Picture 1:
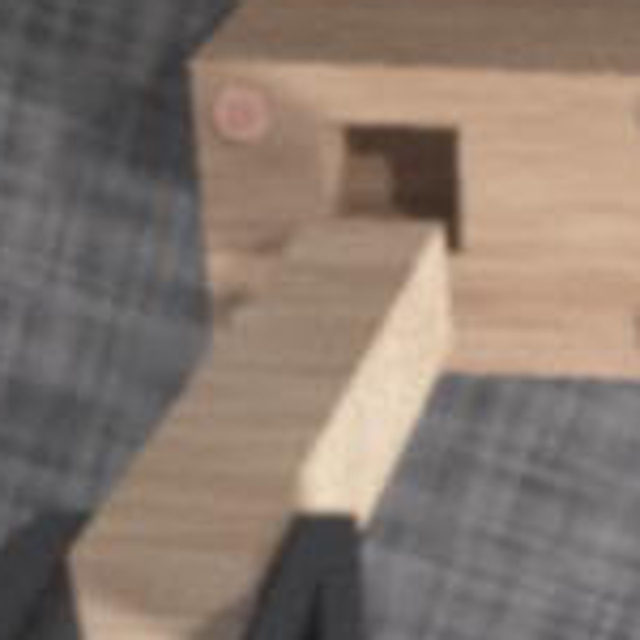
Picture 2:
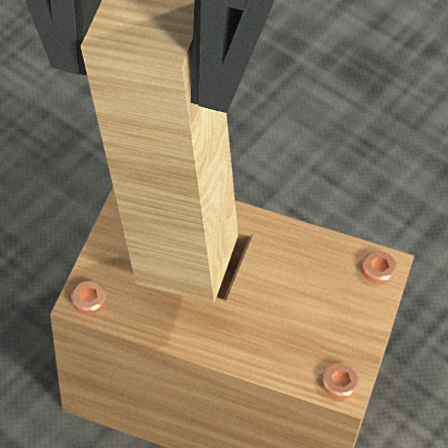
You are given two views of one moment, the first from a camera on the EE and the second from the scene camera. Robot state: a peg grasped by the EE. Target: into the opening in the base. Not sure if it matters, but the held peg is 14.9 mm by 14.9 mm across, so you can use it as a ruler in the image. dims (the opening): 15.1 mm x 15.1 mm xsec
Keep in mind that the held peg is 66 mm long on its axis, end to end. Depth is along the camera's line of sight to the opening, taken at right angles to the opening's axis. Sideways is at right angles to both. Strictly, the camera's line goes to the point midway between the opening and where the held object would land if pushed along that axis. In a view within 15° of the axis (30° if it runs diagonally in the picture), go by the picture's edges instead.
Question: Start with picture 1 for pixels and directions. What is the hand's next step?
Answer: Swing the peg's tail end 3 deg right and 5 deg closer to the camera, pivoting on its tip. Roll it 2 deg clockwise, as seen from its tail end. Shift the peg 3.1 mm left and 6.9 mm closer to the camera. Then guide it straight in.
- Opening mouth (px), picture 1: (390, 189)
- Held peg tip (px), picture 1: (380, 282)
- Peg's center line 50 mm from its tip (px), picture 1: (236, 527)
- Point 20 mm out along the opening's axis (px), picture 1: (359, 254)
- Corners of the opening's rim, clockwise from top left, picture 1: (319, 122), (455, 127), (458, 254), (326, 249)
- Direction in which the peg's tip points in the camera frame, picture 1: [0.09, -0.48, 0.87]
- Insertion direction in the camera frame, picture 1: [0.00, -0.43, 0.90]
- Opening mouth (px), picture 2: (199, 253)
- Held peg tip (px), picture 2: (187, 259)
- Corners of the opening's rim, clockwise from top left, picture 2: (176, 211), (249, 234), (224, 297), (148, 273)
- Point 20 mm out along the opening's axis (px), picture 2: (203, 193)
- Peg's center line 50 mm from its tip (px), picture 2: (159, 88)
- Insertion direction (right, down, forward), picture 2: [0.01, 0.55, 0.83]
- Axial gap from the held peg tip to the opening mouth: 9.1 mm
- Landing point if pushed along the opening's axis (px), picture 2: (186, 285)
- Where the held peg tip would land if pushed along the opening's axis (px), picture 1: (393, 251)
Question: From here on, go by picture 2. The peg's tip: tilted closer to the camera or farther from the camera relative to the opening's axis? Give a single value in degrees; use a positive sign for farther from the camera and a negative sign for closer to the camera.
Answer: 2
